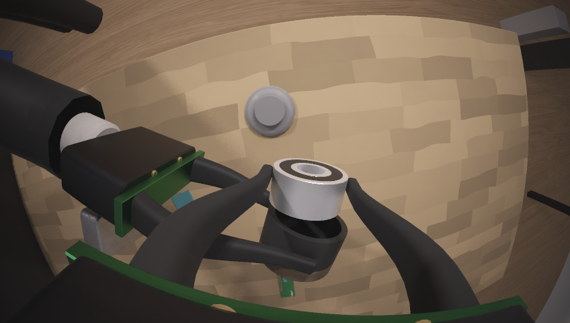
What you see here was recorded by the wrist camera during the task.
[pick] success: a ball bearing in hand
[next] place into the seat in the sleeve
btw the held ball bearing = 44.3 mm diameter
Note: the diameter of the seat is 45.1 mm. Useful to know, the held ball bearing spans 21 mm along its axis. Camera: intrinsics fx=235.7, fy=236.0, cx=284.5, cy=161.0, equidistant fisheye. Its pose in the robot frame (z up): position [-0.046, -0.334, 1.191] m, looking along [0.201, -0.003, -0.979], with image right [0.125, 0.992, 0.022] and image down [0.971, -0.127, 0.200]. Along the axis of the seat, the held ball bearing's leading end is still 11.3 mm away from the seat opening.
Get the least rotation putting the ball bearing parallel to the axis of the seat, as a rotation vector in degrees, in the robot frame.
[0, 1, -7]

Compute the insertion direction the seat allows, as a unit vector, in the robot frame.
[0.92, -0.38, -0.09]

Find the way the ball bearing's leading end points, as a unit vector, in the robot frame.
[0.96, -0.26, -0.08]

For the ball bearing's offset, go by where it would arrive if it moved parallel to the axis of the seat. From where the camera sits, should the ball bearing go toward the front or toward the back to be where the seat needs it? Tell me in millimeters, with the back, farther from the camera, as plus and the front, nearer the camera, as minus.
+3.9 mm

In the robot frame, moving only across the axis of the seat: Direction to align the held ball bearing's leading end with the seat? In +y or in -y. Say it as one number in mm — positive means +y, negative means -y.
5.9

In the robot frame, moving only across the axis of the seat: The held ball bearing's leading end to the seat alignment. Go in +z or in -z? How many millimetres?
-z, 2.5 mm
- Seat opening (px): (308, 217)
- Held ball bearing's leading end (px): (305, 202)
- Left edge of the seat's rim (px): (276, 206)
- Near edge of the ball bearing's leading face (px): (298, 218)
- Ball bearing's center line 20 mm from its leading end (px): (310, 171)
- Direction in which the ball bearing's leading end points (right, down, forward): [-0.14, 0.95, 0.28]
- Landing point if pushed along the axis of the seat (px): (299, 217)
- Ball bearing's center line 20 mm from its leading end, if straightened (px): (315, 172)
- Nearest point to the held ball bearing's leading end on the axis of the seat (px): (314, 202)
